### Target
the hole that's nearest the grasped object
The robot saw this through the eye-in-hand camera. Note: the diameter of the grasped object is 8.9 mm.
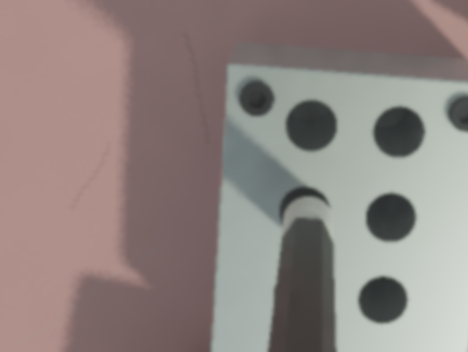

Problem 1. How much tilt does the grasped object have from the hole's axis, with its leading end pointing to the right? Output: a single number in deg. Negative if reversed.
1
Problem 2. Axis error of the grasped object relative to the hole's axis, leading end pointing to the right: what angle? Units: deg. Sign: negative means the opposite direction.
1
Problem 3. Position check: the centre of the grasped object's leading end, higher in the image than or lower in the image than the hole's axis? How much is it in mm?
1 mm lower
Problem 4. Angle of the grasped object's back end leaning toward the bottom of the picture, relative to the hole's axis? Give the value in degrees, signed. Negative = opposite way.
1
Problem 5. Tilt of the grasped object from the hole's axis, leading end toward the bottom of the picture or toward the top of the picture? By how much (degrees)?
1° up
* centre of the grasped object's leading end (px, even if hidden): [308, 219]
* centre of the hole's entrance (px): [304, 211]
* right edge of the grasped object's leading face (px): [327, 220]
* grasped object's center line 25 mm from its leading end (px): [306, 259]
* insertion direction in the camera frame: [-0.01, -0.26, 0.96]
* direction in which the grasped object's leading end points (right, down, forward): [0.01, -0.28, 0.96]
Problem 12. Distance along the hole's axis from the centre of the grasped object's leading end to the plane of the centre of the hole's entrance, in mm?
Hard to tell when looking along the axis: about 0 to 20 mm. A side view would settle it.
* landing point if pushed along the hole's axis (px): [308, 219]
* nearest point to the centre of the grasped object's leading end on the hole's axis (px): [304, 211]
